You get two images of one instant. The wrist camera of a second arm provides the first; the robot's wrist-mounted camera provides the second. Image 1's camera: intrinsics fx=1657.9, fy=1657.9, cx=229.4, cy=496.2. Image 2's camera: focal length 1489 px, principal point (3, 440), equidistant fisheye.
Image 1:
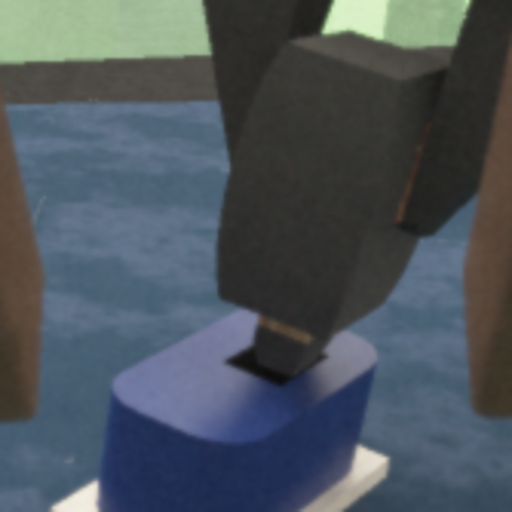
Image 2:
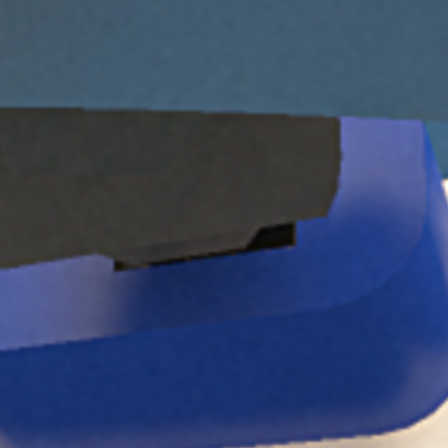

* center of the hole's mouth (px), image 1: (276, 359)
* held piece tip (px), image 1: (286, 362)
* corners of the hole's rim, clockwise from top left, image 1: (224, 362), (273, 334), (327, 355), (280, 385)
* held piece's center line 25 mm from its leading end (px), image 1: (326, 222)
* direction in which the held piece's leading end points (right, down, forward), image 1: [-0.24, 0.87, 0.42]
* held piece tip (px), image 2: (187, 228)
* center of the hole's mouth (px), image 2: (206, 208)
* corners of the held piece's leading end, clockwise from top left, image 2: (131, 210), (241, 192), (245, 247), (132, 265)
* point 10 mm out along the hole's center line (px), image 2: (169, 140)
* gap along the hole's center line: 1 mm
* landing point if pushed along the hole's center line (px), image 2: (190, 233)
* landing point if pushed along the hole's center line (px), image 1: (285, 366)
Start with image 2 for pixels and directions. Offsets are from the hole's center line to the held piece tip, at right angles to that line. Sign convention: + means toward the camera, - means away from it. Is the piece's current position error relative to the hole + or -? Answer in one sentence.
The error is +.
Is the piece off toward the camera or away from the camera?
toward the camera
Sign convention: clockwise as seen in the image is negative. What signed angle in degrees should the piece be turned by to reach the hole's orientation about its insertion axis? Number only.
-5.7
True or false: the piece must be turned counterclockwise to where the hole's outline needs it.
False
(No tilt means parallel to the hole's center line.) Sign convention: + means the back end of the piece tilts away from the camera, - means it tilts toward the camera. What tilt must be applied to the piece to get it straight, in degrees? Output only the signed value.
+4.3
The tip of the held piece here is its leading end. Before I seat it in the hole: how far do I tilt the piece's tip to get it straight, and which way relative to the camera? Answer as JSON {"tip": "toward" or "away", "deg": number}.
{"tip": "toward", "deg": 4.3}
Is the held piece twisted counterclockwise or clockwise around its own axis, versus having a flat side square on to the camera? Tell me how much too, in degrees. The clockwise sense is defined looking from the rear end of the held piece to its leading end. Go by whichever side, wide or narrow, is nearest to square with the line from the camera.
15.8 degrees clockwise
